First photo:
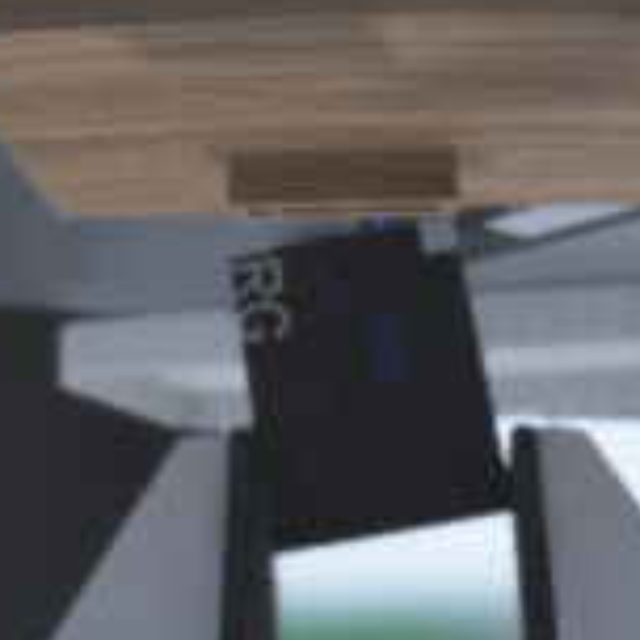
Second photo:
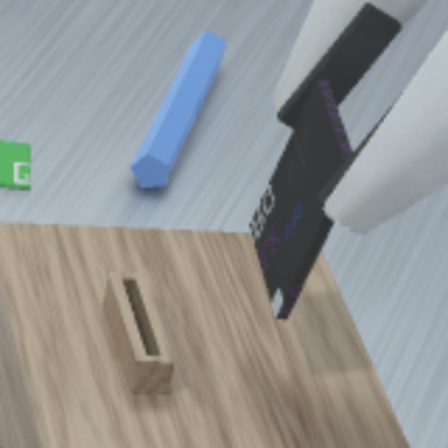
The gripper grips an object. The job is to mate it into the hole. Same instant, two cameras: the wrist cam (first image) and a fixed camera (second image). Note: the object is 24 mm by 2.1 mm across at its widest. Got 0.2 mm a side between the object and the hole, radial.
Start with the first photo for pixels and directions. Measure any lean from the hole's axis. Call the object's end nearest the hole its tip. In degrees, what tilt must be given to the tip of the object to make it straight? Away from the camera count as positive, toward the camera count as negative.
-9°

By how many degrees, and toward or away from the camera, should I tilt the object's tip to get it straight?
9 degrees, toward the camera.

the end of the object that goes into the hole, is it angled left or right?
left

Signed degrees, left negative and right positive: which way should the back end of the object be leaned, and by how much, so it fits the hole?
-8°

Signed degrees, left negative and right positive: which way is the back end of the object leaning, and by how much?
+8°

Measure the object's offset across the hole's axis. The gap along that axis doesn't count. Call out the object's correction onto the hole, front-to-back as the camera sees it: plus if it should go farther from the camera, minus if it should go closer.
+20.1 mm

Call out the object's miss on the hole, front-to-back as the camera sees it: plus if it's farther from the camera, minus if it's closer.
-20.1 mm

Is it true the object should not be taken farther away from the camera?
No
